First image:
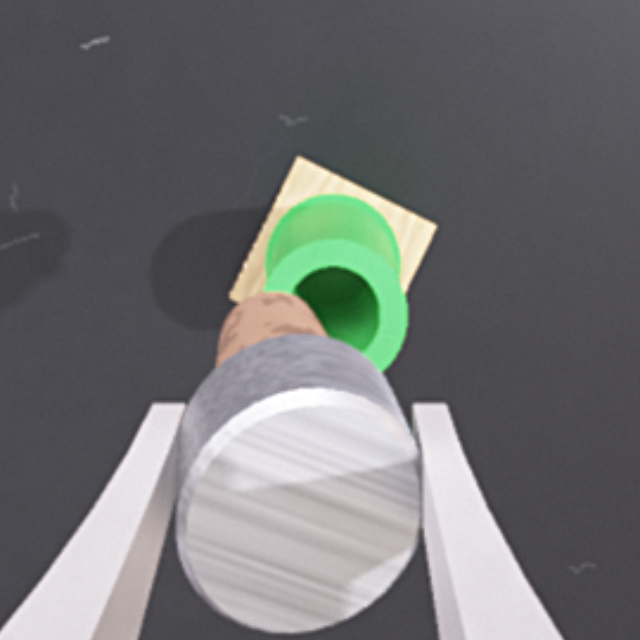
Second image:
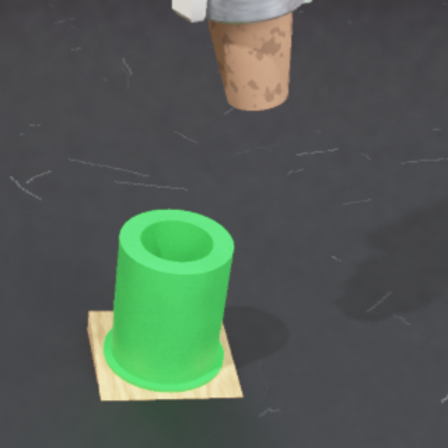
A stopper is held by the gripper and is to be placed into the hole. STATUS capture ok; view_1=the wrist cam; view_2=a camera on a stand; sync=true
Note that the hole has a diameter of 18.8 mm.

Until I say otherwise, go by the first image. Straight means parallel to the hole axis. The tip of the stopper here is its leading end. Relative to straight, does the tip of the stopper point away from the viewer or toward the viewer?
toward
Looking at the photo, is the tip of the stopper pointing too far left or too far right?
It's pointing too far left.
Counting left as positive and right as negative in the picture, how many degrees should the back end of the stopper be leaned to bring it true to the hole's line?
11.0°
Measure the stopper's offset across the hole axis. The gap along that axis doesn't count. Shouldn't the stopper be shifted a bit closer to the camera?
No
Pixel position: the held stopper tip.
x=269, y=338
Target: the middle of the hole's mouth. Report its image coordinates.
x=333, y=314
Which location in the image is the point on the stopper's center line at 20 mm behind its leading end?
x=286, y=423
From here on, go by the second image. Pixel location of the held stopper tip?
x=257, y=96
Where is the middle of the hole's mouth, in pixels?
x=177, y=240
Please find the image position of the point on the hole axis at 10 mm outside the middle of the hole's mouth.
x=181, y=207
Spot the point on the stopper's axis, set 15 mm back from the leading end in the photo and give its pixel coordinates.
x=251, y=34
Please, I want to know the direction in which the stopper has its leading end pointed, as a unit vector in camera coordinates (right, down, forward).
[0.07, 0.78, 0.62]
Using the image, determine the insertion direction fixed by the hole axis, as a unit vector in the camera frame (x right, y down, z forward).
[-0.15, 0.78, 0.61]
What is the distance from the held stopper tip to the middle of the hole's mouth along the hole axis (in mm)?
44.7
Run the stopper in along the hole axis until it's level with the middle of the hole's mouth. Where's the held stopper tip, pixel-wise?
x=232, y=255
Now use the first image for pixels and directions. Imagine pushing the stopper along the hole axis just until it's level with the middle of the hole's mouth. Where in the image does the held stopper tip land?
x=286, y=254
